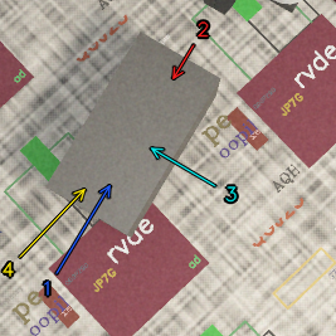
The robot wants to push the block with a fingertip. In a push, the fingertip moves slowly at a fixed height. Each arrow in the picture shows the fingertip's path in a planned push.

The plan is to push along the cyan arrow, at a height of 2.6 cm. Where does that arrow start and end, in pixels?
From (215, 185) to (151, 148)

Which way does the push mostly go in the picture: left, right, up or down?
left

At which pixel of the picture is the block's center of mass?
(135, 138)

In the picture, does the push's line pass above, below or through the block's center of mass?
Through it

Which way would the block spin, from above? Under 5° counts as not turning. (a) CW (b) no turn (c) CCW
b
